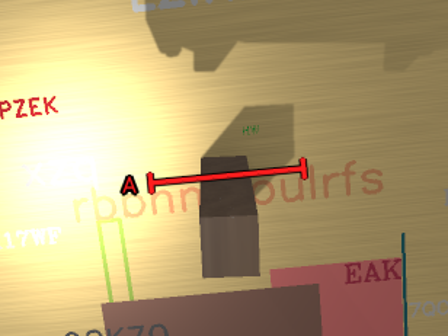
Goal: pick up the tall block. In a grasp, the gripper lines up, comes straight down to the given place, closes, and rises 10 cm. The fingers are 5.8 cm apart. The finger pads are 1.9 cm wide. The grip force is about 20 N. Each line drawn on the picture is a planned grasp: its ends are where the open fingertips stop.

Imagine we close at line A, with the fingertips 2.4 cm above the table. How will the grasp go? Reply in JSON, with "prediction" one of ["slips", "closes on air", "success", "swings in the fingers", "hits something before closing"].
{"prediction": "success"}
